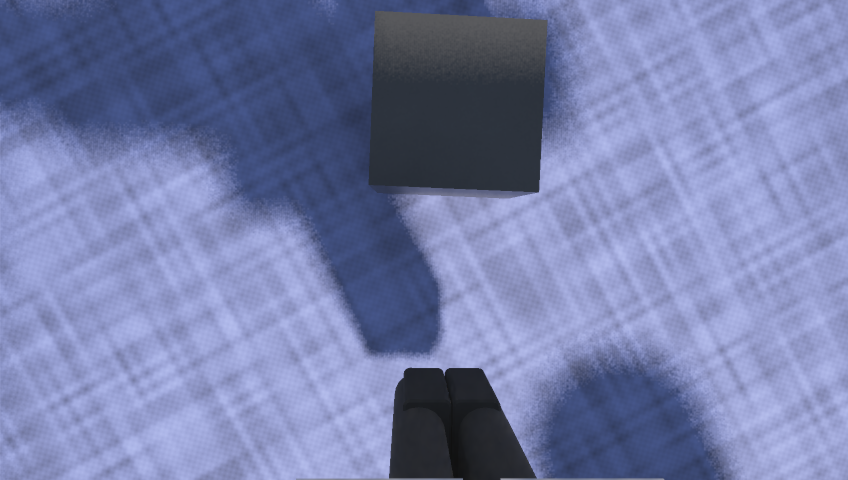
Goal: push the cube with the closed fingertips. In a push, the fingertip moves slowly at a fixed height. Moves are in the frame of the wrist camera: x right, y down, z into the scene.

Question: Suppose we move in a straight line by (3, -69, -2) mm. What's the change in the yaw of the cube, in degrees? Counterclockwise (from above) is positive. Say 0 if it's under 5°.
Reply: 0

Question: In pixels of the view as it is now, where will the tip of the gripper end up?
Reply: (456, 144)

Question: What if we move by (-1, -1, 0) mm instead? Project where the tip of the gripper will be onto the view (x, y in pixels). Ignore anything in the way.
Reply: (437, 415)

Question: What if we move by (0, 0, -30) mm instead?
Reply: (448, 468)

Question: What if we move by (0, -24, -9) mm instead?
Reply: (444, 329)

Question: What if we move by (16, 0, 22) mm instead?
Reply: (495, 396)

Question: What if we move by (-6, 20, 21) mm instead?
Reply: (421, 464)
